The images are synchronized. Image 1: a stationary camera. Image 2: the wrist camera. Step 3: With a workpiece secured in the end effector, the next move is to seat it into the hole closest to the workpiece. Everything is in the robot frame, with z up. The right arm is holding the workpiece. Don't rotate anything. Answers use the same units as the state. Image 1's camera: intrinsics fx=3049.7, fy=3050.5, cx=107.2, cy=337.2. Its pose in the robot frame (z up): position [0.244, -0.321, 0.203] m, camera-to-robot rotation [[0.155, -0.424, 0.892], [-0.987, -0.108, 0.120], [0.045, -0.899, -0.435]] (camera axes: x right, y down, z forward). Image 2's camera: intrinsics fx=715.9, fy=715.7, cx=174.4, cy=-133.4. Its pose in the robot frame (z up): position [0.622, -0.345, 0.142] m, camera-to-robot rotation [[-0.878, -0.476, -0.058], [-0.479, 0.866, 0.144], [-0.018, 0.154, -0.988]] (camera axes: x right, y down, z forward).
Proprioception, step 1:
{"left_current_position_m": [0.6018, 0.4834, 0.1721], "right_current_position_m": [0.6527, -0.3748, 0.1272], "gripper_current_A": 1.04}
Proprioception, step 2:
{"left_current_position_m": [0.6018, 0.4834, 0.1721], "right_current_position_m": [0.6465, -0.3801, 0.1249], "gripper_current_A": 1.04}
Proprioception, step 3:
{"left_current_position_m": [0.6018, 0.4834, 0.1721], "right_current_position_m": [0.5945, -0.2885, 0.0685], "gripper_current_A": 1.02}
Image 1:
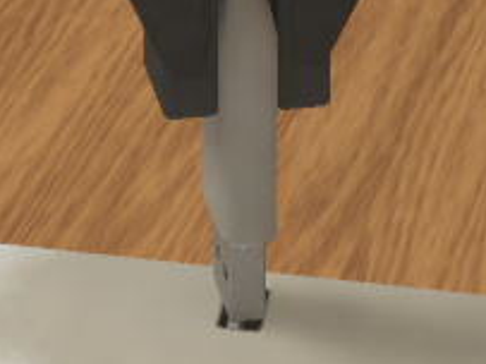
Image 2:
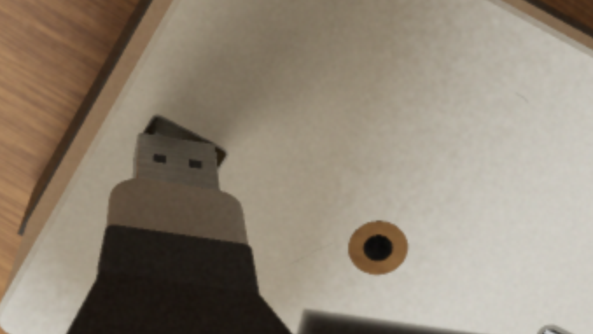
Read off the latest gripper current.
1.02 A

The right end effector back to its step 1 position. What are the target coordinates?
[0.6527, -0.3748, 0.1272]

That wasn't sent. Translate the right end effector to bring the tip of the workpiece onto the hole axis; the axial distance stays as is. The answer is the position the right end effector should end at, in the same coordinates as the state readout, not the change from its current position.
[0.5932, -0.2893, 0.0685]
